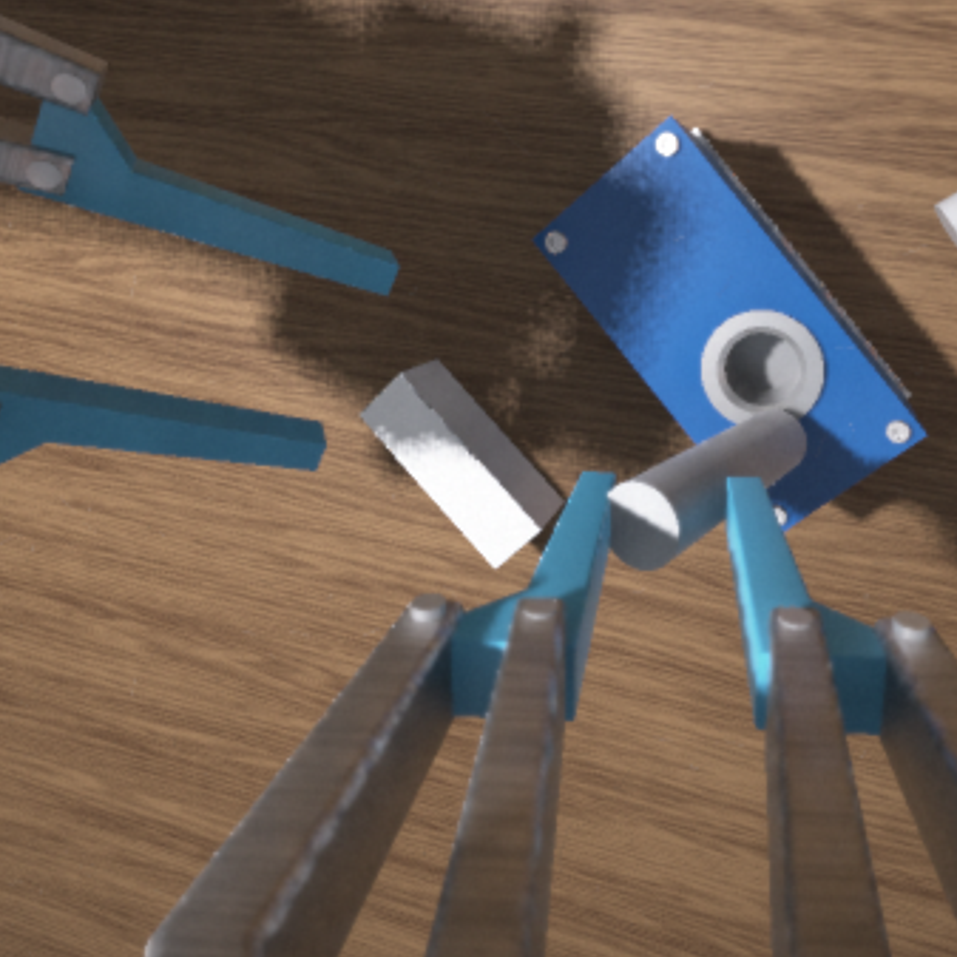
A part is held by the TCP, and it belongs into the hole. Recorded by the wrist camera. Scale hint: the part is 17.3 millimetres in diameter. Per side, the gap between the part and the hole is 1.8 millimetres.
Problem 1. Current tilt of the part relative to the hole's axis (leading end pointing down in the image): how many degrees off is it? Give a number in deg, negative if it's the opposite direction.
2
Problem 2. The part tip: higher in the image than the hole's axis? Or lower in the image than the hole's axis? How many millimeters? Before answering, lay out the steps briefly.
Leading end at (775, 440), hole at (761, 370)
Gap along the axis ≈ 5.5 mm
Pushed straight in, it lands at (776, 434)
Its miss has a component of 63.0 px down in the image
Scale that way ≈ 3.49 px/mm
Offset = 63.0 / 3.49 = 18.1 mm
So: Lower, 18.1 mm
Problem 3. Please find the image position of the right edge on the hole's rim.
(799, 372)
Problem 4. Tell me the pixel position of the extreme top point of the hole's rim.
(762, 333)
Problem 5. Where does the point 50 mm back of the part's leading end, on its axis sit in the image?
(692, 492)
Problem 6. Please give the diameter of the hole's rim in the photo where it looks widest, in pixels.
76 px
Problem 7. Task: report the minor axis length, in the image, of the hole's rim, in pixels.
73 px
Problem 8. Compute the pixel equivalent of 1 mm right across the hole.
3.6
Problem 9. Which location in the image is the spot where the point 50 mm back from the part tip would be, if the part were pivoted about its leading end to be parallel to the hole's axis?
(767, 509)
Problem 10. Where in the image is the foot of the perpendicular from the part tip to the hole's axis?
(760, 374)
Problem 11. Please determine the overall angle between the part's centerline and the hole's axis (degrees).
19°
